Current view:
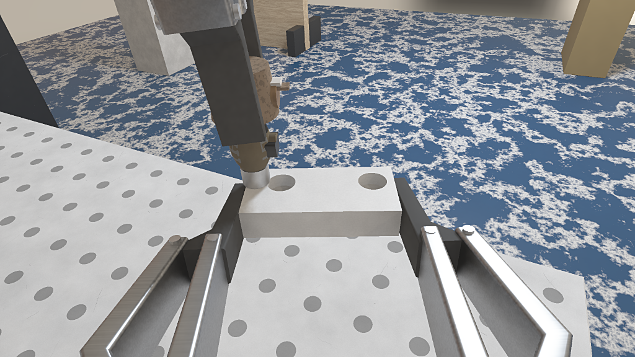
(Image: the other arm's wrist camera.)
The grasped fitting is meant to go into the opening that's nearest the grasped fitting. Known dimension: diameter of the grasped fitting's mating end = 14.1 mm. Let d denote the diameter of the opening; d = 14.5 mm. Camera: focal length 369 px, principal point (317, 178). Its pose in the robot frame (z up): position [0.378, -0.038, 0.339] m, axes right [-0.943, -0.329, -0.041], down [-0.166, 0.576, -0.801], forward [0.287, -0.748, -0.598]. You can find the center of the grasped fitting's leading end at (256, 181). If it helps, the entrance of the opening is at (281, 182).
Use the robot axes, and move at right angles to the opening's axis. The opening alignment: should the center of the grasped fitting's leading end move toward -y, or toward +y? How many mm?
-y, 2.7 mm
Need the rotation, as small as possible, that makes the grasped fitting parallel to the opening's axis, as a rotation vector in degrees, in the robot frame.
[0, 0, 0]
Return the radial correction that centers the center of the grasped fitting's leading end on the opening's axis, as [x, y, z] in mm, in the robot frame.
[-12.6, -2.7, 0.0]
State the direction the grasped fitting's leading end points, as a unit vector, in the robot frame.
[0.00, 0.02, -1.00]
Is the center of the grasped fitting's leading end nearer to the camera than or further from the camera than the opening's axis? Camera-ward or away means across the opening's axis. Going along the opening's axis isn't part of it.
Further
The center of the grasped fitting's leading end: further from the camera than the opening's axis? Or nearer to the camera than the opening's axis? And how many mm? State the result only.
Further, 3.9 mm
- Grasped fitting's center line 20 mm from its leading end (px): (251, 147)
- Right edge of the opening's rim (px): (295, 180)
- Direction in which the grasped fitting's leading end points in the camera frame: [0.04, 0.81, 0.58]
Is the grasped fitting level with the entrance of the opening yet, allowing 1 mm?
Yes
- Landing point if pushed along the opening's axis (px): (256, 181)
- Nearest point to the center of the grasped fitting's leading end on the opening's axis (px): (281, 182)
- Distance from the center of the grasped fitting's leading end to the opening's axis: 12.9 mm
